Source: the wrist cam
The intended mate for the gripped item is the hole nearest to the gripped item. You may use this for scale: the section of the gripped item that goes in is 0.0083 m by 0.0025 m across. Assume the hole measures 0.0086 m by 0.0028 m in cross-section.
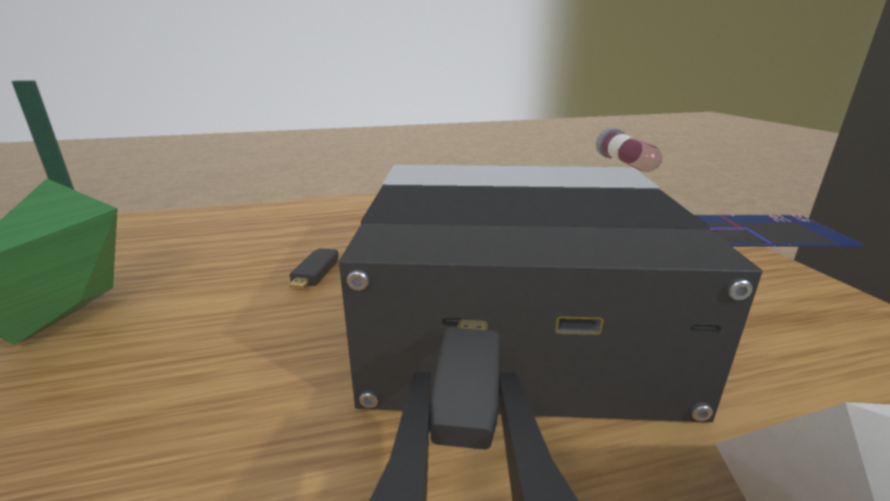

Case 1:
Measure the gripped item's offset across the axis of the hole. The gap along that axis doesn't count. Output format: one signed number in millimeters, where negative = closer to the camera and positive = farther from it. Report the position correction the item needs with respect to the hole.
4.2

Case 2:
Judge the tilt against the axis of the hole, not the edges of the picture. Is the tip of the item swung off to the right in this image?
Yes.

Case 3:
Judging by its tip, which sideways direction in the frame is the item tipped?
Right

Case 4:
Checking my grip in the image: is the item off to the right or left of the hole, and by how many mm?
Right, 5.0 mm

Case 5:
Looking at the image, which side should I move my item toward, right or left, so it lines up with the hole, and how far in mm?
Left, 5.0 mm

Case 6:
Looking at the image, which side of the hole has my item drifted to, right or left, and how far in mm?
Right, 5.0 mm

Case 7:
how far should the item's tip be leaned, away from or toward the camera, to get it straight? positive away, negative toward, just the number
+2°

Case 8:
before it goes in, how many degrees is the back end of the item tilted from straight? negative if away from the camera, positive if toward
-2°

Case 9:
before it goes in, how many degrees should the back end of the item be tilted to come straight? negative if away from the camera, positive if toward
+2°
